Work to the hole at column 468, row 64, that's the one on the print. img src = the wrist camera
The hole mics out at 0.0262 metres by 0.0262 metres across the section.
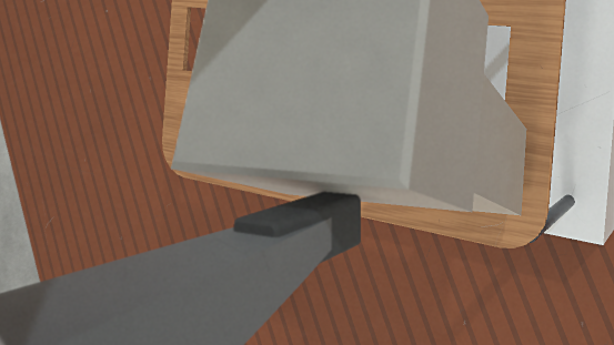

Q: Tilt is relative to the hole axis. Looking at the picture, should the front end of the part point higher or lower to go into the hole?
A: higher
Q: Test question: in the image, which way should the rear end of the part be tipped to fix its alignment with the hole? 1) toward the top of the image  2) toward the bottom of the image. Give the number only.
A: 2
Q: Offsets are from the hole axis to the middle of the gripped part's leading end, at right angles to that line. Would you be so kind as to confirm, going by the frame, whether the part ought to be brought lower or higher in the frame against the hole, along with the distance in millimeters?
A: Higher, 33.3 mm
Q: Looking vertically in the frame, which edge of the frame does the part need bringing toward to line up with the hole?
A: The top edge
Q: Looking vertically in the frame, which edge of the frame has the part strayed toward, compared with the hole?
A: The bottom edge
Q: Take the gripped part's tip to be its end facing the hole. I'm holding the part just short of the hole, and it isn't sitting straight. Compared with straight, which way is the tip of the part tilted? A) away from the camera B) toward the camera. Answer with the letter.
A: A
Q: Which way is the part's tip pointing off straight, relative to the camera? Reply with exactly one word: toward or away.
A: away
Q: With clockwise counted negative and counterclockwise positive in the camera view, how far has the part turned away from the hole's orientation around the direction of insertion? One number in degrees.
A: +5°
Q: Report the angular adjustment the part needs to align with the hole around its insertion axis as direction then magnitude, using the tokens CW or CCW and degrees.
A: CW 5
